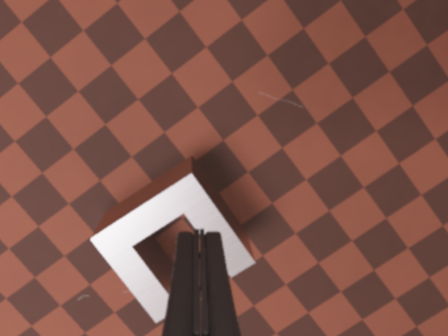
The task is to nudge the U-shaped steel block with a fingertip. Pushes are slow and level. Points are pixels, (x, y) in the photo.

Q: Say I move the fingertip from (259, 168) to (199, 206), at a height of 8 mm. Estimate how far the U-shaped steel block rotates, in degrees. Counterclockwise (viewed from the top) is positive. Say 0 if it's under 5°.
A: 0

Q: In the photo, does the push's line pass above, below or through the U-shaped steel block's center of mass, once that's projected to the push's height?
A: Through it

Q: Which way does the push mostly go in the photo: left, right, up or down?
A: left
